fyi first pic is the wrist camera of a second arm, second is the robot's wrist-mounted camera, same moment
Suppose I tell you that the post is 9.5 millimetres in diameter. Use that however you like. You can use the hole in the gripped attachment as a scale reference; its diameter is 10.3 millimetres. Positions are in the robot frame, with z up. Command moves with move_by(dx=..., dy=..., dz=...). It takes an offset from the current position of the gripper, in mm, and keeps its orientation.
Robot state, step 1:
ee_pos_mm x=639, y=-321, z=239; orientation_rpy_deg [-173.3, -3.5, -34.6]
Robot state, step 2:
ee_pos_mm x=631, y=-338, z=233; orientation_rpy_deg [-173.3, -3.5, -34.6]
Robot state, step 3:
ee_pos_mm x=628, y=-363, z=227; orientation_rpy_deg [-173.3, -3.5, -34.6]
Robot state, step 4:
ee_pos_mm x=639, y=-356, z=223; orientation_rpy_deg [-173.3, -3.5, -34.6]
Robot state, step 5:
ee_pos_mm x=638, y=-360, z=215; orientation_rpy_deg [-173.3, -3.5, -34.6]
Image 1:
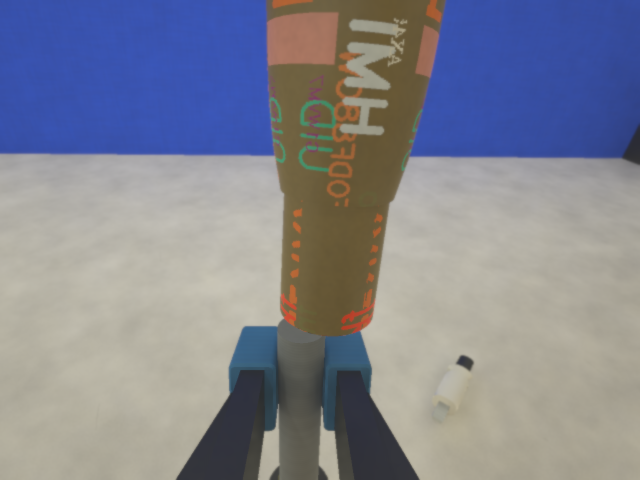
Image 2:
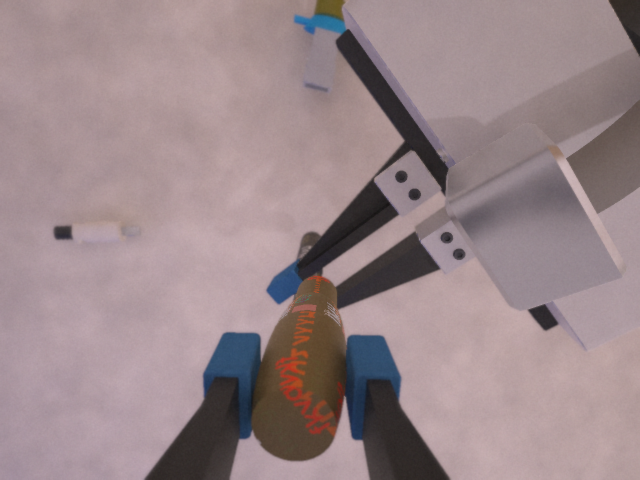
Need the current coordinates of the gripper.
x=638, y=-360, z=215
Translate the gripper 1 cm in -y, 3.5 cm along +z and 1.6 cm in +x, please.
move_by(dx=16, dy=-10, dz=35)
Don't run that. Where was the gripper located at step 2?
x=631, y=-338, z=233
